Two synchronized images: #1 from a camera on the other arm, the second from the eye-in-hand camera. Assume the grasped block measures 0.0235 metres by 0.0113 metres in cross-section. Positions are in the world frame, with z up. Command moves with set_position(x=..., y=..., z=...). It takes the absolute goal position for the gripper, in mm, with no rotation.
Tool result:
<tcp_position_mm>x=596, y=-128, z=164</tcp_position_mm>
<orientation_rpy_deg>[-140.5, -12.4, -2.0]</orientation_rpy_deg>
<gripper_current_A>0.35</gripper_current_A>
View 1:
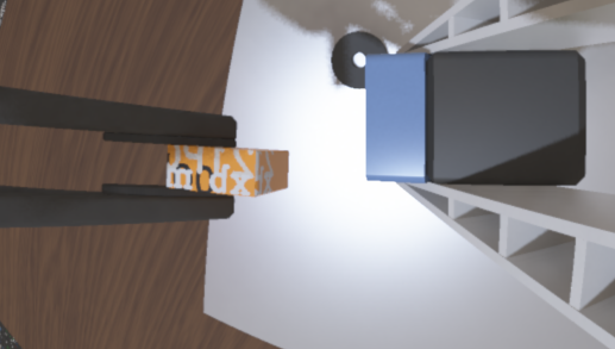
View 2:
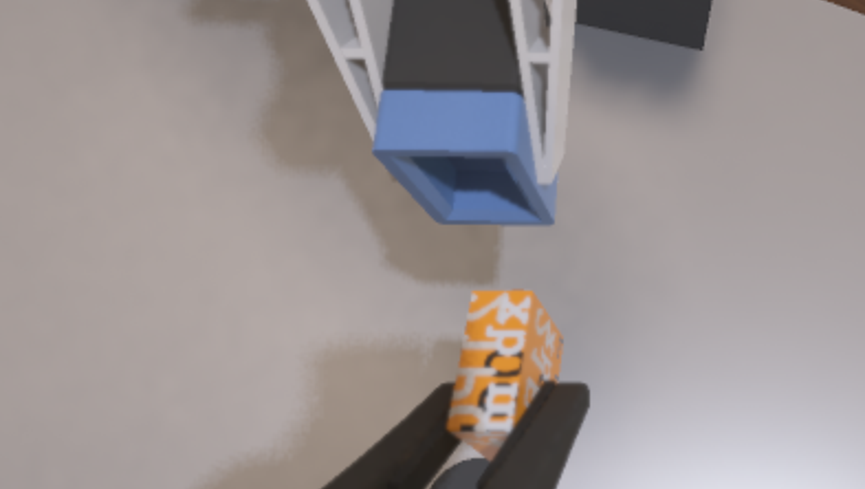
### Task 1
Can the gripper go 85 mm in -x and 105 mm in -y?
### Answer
set_position(x=511, y=-233, z=164)
